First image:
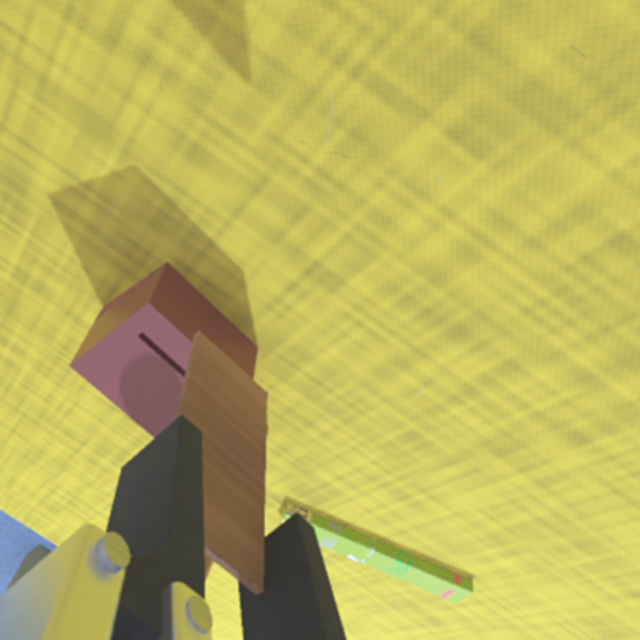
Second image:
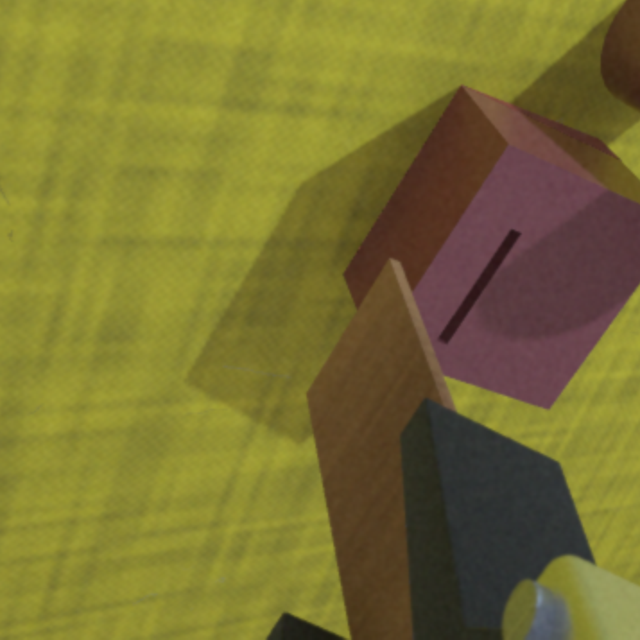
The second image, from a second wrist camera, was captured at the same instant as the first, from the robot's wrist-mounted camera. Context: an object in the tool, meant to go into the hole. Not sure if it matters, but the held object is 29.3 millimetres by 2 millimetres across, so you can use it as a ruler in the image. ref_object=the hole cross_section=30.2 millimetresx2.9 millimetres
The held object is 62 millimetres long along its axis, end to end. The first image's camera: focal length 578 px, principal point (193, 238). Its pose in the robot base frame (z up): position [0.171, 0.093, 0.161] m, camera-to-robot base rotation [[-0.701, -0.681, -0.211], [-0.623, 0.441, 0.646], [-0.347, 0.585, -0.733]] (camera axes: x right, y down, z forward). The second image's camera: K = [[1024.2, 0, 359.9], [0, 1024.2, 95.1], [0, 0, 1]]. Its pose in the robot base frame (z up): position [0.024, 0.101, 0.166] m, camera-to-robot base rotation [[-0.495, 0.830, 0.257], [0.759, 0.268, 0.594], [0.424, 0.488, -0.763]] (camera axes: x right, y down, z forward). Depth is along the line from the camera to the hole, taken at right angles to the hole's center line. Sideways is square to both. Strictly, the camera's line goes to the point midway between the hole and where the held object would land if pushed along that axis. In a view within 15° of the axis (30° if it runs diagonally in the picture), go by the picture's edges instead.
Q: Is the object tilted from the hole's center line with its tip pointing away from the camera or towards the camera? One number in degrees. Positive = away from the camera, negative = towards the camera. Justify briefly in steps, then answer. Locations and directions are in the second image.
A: If it were straight, the object would be seen about 40° from end-on
It's seen about 36° from end-on
Its rear end leans 40 - 36 = 4° towards the camera, so its tip points away from the camera
Final answer: 4

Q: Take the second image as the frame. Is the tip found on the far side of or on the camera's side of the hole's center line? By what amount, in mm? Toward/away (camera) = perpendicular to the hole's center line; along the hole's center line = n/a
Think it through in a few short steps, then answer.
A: The second image: tip at (351, 328), hole at (478, 287)
The first image: tip at (231, 363), hole at (168, 359)
Let g be the gap along the axis, d the offset away from the second image's camera, and s the offset to the right in the second image
s ≈ -24.6 mm
In the second image it looks -4.7 mm out along the axis: 0.65 g + 0.75 d + 0.06 s = -4.7
In the first image it looks 18.0 mm across the axis (right is positive): -0.91 d + 0.42 s = 18.0
Solving: g = 31.0 mm, d = -31.1 mm
Final answer: 31.1 mm to the camera's side

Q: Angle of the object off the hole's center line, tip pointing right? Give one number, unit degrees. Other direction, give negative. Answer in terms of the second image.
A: 3
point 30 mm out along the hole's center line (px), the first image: (147, 418)
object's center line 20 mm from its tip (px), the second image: (372, 405)
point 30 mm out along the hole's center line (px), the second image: (533, 381)
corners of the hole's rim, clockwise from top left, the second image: (511, 228), (522, 233), (447, 344), (436, 341)
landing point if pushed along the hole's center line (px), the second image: (315, 230)
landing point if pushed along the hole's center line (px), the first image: (243, 304)

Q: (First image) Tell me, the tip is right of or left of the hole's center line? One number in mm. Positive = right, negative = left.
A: 20.4

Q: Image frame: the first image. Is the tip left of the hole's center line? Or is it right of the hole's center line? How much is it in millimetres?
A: 20.4 mm right
